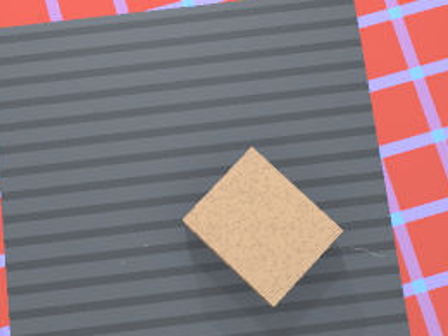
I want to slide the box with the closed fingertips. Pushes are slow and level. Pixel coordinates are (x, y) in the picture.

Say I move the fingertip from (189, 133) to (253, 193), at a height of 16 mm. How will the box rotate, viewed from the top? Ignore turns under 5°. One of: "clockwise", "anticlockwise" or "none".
clockwise
